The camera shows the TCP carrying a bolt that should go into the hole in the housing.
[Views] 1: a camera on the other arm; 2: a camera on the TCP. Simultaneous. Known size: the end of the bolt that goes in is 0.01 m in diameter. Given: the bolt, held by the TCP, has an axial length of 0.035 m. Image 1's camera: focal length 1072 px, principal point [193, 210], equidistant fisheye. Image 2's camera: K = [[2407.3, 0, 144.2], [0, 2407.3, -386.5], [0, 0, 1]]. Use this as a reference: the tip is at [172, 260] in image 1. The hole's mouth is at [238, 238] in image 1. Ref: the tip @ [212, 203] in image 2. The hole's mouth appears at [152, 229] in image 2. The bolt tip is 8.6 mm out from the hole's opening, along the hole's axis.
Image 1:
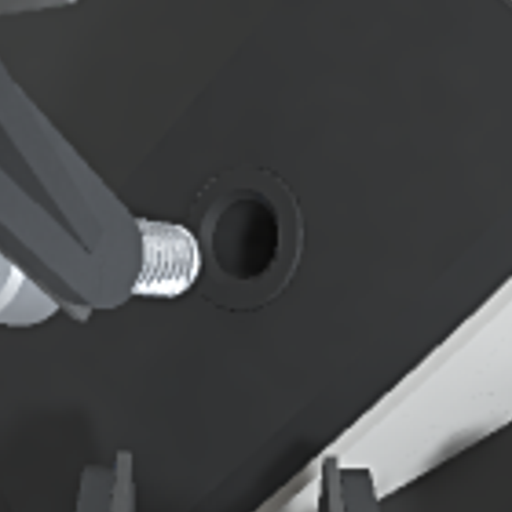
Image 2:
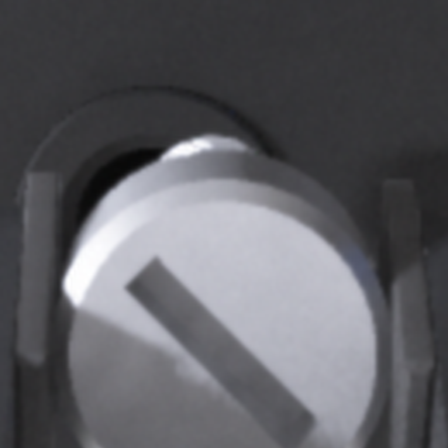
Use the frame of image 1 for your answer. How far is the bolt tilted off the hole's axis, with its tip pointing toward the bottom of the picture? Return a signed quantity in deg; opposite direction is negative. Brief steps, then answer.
Tip at [172, 260]
10 mm back along its center line: [122, 255]
If it were straight, that would be at [123, 254]
The difference has a component of 1.4 px toward the bottom of the picture
At about 7.72 px/mm, that's 1.4 / 7.72 = 0.2 mm
Its tail end leans asin(0.2 / 10) = 1° that way, so its tip points toward the top of the picture
Answer: -1
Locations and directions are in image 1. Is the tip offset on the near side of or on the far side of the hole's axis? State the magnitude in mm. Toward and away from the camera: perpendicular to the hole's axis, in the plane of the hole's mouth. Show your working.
Image 1: tip at [172, 260], hole at [238, 238]
Image 2: tip at [212, 203], hole at [152, 229]
Let g be the gap along the axis, d the offset away from image 1's camera, and s the offset downward in image 1
s ≈ 4.5 mm
In image 1 it looks 8.3 mm out along the axis: 0.6 g + 0.8 d - 0.02 s = 8.3
In image 2 it looks 4.0 mm across the axis (right is positive): 1.0 d - 0.01 s = 4.0
Solving: g = 8.6 mm, d = 4.0 mm
Answer: Far side, 4.0 mm
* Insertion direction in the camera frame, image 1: [0.62, 0.12, 0.77]
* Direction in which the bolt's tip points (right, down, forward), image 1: [0.64, 0.11, 0.76]
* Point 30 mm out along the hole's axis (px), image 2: [140, 360]
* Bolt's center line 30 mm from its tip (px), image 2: [221, 328]
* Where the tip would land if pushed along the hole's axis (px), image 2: [212, 173]
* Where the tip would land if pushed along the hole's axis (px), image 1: [211, 266]
